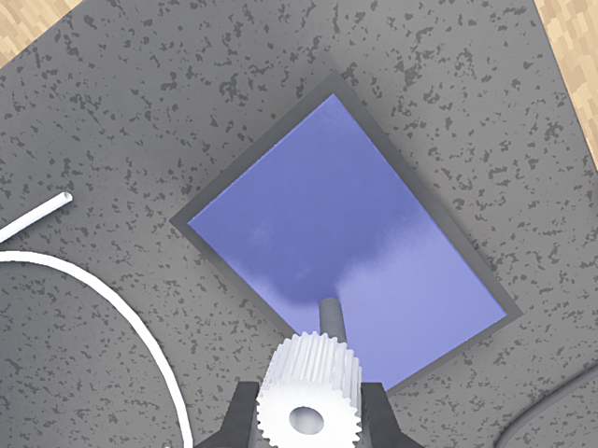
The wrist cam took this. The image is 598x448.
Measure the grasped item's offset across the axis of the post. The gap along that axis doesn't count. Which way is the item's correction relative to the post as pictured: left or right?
Right

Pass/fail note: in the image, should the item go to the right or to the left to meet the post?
To the right

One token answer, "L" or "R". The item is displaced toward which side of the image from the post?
L

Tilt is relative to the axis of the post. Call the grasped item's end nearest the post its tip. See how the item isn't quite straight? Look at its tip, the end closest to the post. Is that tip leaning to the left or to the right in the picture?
Right

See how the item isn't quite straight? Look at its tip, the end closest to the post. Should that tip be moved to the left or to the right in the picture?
Left

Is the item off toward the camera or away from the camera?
toward the camera

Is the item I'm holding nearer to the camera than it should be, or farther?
It's nearer than it should be.
